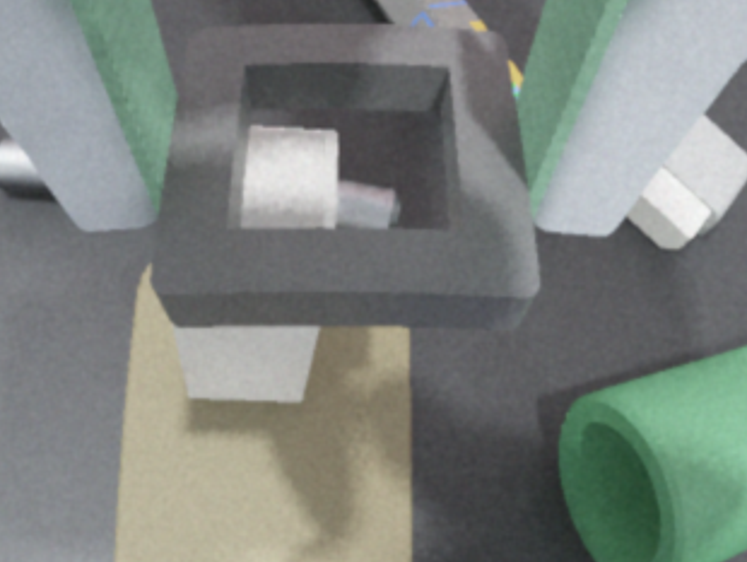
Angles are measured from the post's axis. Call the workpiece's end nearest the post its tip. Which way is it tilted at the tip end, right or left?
right

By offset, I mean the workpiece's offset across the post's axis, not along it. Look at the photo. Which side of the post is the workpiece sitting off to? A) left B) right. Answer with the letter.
B

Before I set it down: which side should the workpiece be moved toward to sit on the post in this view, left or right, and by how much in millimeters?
Left, 10 millimeters

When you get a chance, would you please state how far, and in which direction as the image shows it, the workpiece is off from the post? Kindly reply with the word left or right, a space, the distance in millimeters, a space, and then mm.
right 10 mm

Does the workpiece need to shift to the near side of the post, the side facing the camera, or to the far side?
far

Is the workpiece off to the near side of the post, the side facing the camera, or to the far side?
near

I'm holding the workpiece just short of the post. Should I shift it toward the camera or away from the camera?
I should shift it away from the camera.
